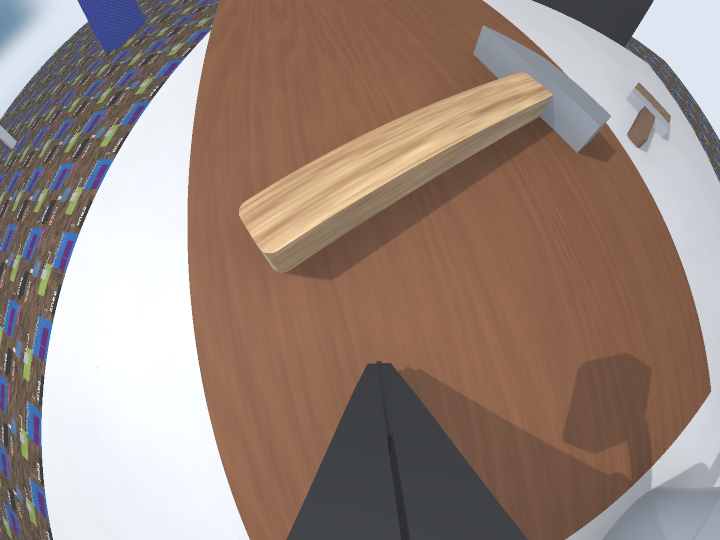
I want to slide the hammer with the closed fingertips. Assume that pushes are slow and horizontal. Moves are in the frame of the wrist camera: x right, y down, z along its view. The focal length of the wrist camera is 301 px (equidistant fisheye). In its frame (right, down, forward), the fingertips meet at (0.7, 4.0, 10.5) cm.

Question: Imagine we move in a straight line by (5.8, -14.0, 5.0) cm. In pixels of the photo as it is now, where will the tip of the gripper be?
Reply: (466, 104)

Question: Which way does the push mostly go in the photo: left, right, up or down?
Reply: up

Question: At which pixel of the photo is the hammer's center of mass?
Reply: (539, 93)

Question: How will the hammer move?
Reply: It slides, and turns clockwise by about 25° (seen from above).

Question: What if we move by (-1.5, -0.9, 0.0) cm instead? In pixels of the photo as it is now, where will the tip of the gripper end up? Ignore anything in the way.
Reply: (336, 355)

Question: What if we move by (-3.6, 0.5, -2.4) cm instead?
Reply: (262, 416)

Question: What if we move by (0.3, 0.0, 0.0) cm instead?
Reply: (385, 378)

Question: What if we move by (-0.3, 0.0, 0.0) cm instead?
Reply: (368, 378)
